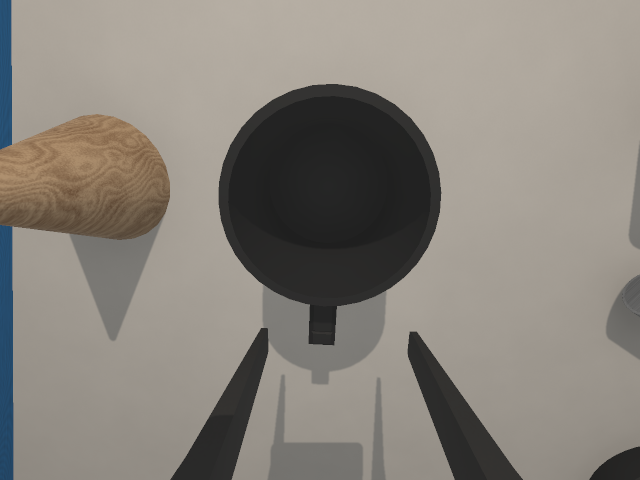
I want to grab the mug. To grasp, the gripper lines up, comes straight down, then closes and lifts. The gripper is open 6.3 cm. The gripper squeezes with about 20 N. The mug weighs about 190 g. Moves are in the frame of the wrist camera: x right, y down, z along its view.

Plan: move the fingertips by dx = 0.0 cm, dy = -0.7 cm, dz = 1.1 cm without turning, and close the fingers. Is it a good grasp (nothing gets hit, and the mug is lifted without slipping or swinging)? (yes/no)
yes
